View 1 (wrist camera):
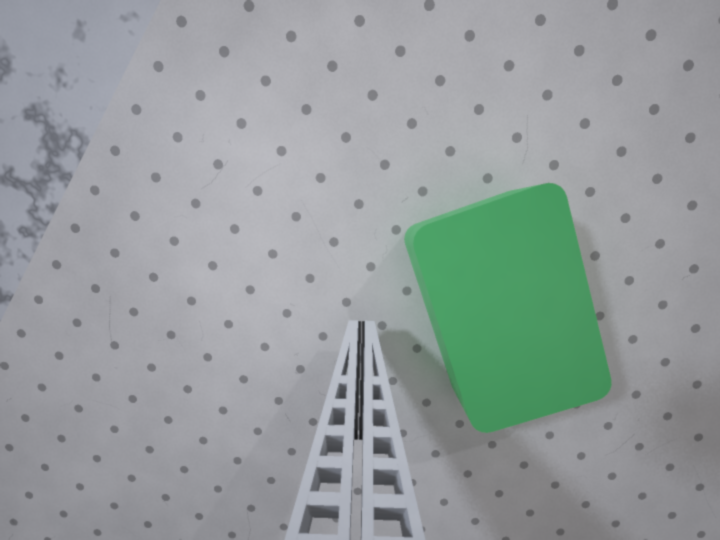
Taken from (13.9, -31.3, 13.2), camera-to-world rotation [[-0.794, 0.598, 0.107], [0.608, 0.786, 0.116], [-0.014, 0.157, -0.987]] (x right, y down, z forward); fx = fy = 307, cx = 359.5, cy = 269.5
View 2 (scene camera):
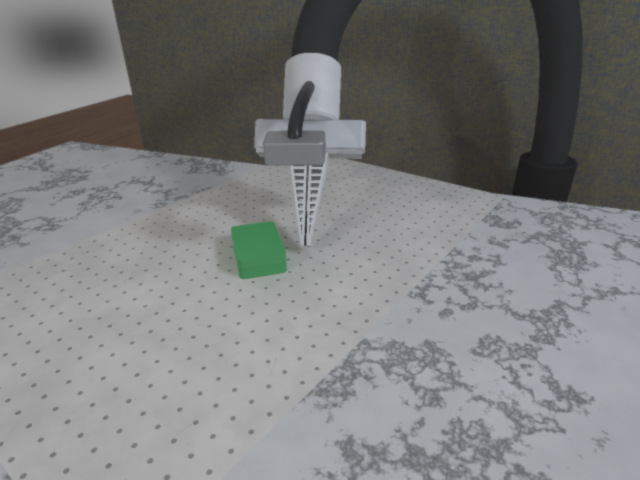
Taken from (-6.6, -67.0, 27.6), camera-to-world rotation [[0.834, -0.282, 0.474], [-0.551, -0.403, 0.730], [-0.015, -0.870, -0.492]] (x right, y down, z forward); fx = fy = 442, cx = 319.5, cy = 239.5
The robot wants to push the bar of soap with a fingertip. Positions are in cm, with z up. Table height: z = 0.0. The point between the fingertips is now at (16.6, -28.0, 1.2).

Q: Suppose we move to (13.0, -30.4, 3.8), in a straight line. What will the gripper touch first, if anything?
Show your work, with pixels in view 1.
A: Path of the gripper's tip: (361, 327) to (407, 229)
Height above the table: 1.2 cm to 3.8 cm
Nothing is in the way.
Answer: Nothing
